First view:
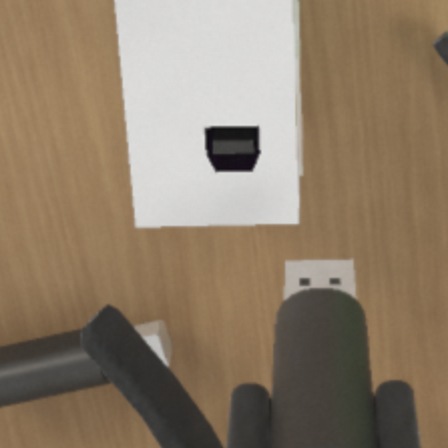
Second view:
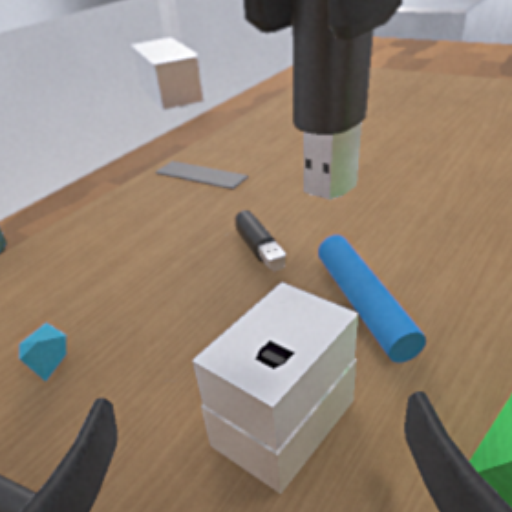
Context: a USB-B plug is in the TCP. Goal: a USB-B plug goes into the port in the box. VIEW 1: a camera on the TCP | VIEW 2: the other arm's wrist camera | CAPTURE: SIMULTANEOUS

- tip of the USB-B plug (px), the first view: (320, 286)
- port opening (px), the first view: (232, 149)
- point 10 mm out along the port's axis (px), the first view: (229, 176)
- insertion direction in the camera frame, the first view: [0.00, -0.42, 0.91]
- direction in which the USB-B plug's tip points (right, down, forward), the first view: [0.00, -0.39, 0.92]
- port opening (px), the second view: (273, 355)
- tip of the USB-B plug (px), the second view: (327, 189)
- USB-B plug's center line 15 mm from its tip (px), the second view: (330, 103)
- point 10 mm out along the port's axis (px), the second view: (271, 326)
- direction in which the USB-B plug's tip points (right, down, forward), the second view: [0.06, 0.78, 0.63]
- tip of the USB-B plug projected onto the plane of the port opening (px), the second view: (323, 368)
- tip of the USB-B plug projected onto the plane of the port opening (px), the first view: (316, 127)

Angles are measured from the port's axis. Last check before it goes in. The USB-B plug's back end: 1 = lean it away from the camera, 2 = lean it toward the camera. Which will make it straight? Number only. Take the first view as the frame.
1

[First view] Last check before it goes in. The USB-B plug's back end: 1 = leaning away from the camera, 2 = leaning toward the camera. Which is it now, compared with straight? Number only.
2

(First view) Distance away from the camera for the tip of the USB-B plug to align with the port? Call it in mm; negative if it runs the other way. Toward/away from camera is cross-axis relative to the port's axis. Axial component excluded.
4.5

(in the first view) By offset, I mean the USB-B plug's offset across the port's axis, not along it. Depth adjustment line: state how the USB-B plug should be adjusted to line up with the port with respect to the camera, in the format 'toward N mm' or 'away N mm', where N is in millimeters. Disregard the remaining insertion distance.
away 4.5 mm

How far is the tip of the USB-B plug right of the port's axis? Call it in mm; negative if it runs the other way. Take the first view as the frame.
12.8

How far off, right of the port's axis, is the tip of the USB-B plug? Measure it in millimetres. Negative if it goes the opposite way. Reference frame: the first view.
12.8

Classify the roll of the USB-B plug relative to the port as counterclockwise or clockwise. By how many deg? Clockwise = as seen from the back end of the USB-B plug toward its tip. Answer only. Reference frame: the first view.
0 degrees
